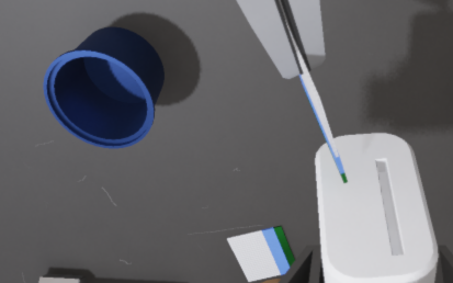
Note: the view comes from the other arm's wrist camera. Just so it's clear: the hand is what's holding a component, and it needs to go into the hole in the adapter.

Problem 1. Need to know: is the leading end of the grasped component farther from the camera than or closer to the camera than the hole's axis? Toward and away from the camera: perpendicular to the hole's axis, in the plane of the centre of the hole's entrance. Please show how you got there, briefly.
Leading end at [326, 137], hole at [389, 203]
Gap along the axis ≈ 4.1 mm
Pushed straight in, it lands at [327, 150]
Its miss has a component of 54.0 px farther from the camera
Scale that way ≈ 2.78 px/mm
Offset = 54.0 / 2.78 = 19.4 mm
Final answer: farther
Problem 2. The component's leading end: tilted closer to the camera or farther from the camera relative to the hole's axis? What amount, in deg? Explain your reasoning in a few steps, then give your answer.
If it were straight, the component would be seen about 53° from end-on
It's seen about 41° from end-on
Its back end leans 53 - 41 = 12° closer to the camera, so its leading end points farther from the camera
Final answer: farther, 12°
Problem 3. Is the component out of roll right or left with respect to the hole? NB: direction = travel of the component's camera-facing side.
right
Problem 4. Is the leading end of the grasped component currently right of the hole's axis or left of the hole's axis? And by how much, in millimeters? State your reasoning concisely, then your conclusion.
Leading end at [326, 137], hole at [389, 203]
Gap along the axis ≈ 4.1 mm
Pushed straight in, it lands at [327, 150]
Its miss has a component of 59.4 px left
Scale that way ≈ 4.13 px/mm
Offset = 59.4 / 4.13 = 14.4 mm
Final answer: left, 14.4 mm
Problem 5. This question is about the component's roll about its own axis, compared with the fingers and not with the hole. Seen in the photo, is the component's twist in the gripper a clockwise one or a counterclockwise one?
It's a clockwise twist.
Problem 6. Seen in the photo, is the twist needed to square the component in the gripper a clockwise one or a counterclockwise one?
It's a counterclockwise twist.
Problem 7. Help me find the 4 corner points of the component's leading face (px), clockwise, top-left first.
[307, 97], [310, 96], [347, 181], [343, 183]
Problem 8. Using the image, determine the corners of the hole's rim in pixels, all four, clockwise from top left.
[376, 160], [385, 159], [403, 253], [393, 254]
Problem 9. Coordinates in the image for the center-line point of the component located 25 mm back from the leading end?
[299, 57]
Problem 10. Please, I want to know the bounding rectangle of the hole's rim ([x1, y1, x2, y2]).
[376, 159, 403, 254]
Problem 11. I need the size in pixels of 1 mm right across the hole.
4.3
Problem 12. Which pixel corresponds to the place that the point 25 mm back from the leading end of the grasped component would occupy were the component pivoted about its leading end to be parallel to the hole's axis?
[317, 39]
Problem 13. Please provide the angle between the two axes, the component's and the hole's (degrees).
15°
